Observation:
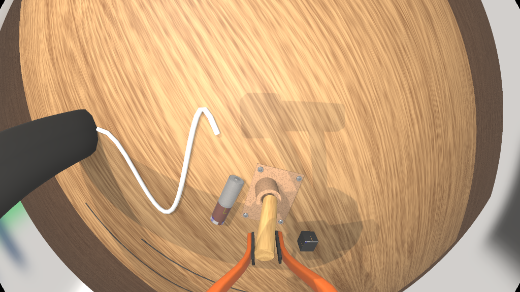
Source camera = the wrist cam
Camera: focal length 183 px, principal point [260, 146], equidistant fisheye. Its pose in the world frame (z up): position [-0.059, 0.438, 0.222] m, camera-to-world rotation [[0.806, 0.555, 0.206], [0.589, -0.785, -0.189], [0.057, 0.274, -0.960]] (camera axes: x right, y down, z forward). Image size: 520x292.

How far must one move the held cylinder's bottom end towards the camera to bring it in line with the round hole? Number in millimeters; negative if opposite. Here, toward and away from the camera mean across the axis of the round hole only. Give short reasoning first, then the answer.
Tip at [270, 201], round hole at [268, 200]
Gap along the axis ≈ 7.3 mm
Pushed straight in, it lands at [269, 197]
Its miss has a component of 3.0 px towards the camera
Scale that way ≈ 0.8 px/mm
Offset = 3.0 / 0.8 = 3.8 mm
Answer: -3.8

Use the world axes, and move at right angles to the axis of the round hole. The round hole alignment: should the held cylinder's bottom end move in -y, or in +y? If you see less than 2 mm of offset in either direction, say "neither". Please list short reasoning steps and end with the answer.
Move right ≈ -1.5 mm, along [0.69, 0.72, 0.00]
Move away from the camera ≈ 3.7 mm, along [0.72, -0.69, 0.00]
y: -1.5 × 0.72 + 3.7 × -0.69 = -3.6 mm
Answer: -y

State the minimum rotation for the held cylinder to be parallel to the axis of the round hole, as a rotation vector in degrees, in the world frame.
[-7, 7, 0]

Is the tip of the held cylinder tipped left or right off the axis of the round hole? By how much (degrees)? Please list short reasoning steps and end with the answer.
Tip at [270, 201]
50 mm back along its center line: [266, 236]
If it were straight, that would be at [277, 235]
The difference has a component of 10.9 px left
At about 1.31 px/mm, that's 10.9 / 1.31 = 8.3 mm
Its rear end leans asin(8.3 / 50) = 10° that way, so its tip points right
Answer: 10° right

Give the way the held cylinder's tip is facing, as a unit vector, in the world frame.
[0.12, 0.12, -0.99]

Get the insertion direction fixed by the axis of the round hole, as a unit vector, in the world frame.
[0.00, 0.00, -1.00]

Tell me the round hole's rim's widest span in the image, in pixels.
14

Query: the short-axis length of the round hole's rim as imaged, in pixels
12

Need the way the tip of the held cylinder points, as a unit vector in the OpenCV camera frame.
[0.11, -0.30, 0.95]

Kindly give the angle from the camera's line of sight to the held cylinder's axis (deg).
35
